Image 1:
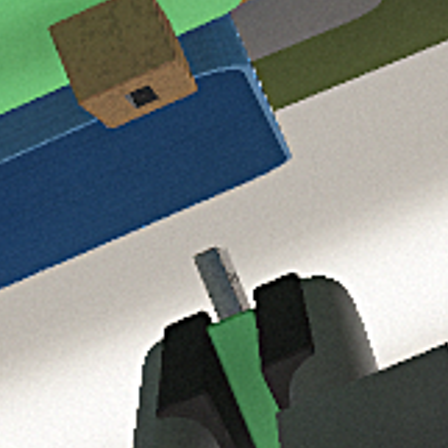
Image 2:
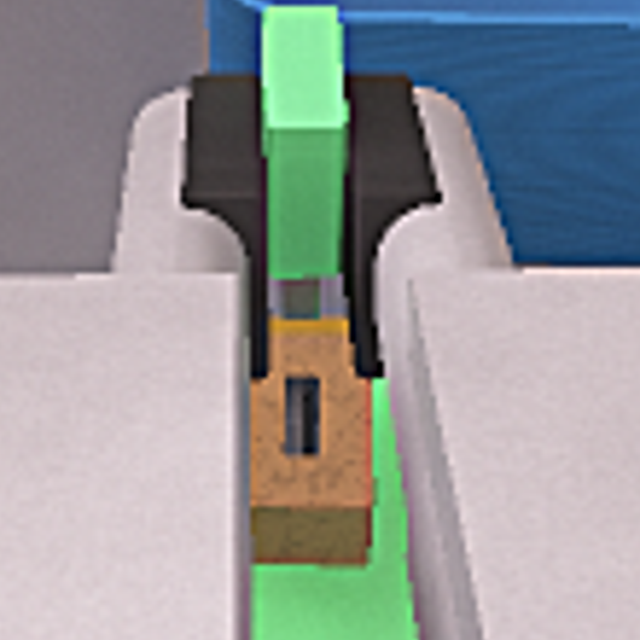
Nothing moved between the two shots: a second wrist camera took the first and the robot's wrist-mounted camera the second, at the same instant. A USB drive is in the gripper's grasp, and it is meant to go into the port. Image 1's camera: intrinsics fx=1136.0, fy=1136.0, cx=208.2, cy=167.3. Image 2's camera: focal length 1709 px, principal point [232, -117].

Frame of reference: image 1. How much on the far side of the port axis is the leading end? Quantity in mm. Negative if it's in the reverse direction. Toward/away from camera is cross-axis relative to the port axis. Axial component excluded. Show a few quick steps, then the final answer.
Image 1: leading end at [210, 252], port at [142, 97]
Image 2: leading end at [299, 279], port at [302, 415]
Let g be the gap along the axis, d the offset away from image 1's camera, and s the offset to the right in image 1
s ≈ 0.6 mm
In image 1 it looks 29.6 mm out along the axis: 0.97 g + 0.25 d = 29.6
In image 2 it looks 15.9 mm out along the axis: 0.54 g + 0.84 d + 0.08 s = 15.9
Solving: g = 30.7 mm, d = -0.9 mm
Answer: -0.9
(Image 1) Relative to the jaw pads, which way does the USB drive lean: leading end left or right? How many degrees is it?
0 degrees
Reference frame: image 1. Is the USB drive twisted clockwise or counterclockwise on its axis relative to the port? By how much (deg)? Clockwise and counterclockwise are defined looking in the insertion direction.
counterclockwise, 3 degrees
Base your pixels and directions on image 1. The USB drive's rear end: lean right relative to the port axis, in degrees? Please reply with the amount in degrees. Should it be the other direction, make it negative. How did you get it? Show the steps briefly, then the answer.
Leading end at [210, 252]
20 mm back along its center line: [254, 359]
If it were straight, that would be at [254, 359]
The difference has a component of 0.0 px left
At about 5.81 px/mm, that's 0.0 / 5.81 = 0.0 mm
Its rear end leans asin(0.0 / 20) = 0° that way
Answer: 0
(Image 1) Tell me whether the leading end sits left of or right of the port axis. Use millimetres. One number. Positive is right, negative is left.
+0.6
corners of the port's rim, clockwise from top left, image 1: [122, 95], [147, 84], [160, 98], [136, 108]
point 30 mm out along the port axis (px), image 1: [205, 249]
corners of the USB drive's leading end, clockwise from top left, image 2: [279, 240], [315, 239], [320, 320], [282, 320]
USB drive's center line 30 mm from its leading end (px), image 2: [302, 112]
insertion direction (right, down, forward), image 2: [0.01, 0.77, 0.64]
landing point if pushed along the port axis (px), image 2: [297, 421]
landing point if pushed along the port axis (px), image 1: [144, 94]
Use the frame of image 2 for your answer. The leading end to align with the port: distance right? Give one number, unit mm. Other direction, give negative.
+0.7
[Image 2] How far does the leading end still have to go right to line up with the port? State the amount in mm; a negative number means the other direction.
+0.7
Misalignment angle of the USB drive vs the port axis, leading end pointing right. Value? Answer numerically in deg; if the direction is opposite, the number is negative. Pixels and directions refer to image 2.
0
